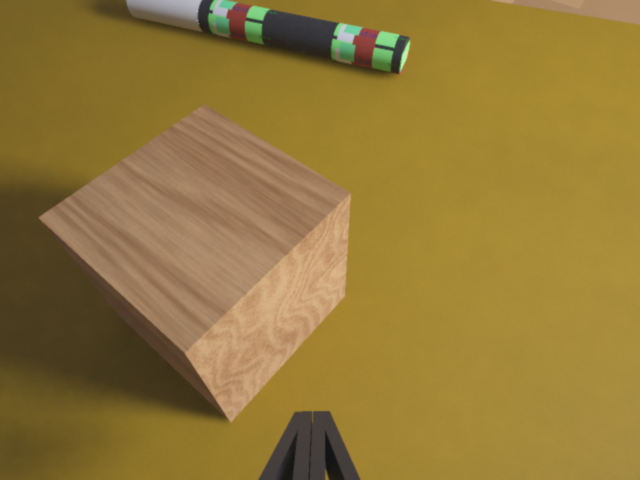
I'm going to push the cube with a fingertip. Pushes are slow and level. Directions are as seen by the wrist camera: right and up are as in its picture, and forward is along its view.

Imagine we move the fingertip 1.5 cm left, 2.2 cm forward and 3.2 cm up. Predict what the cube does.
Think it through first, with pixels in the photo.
The push goes from (312, 426) to (253, 262).
In the photo, it goes mostly up.
The center of mass is at (217, 263). Projected to the push's height, it's at (209, 242).
The push's line passes right of the center of mass.
Pushing up, right of the center of mass, turns it counterclockwise.
Answer: It slides, and turns counterclockwise by about 10° (seen from above).

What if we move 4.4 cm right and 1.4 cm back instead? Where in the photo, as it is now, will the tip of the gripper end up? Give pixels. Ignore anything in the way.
(571, 458)

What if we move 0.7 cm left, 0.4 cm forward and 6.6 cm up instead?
(281, 101)
